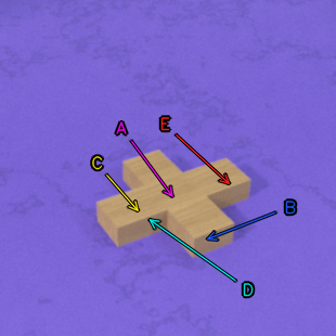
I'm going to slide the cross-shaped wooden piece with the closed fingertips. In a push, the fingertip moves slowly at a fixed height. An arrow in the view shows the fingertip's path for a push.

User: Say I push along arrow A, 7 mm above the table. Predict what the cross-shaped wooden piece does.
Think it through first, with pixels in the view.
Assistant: The push goes from [131, 141] to [172, 195].
In the view, it goes mostly down.
The center of mass is at [175, 200].
The push's line passes through the center of mass.
Pushing down, through the center of mass, slides it with almost no turn.
Answer: It slides along with almost no turn.
